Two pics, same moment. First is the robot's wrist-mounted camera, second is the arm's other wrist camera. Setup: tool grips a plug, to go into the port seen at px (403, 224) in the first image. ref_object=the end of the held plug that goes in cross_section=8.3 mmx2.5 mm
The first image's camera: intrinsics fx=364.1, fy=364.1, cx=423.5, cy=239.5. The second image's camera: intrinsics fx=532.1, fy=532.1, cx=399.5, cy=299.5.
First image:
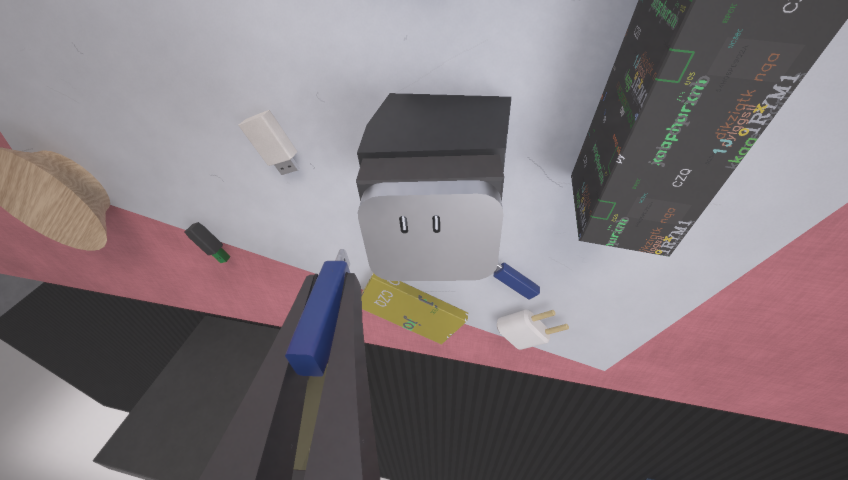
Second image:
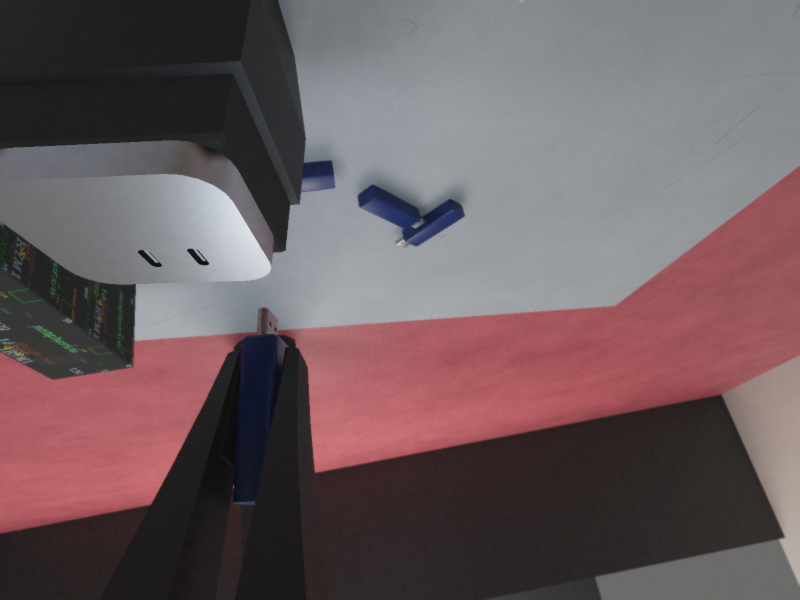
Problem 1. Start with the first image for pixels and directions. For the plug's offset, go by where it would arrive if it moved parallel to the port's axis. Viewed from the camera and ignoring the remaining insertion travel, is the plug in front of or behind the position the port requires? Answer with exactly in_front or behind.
behind

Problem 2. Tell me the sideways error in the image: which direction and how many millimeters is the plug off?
Left, 18.2 mm

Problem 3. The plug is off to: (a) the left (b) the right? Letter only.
a

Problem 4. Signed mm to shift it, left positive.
-18.2 mm

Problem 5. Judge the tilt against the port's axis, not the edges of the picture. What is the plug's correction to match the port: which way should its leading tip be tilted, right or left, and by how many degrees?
Left, 4 degrees

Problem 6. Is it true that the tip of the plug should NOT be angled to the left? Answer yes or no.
no
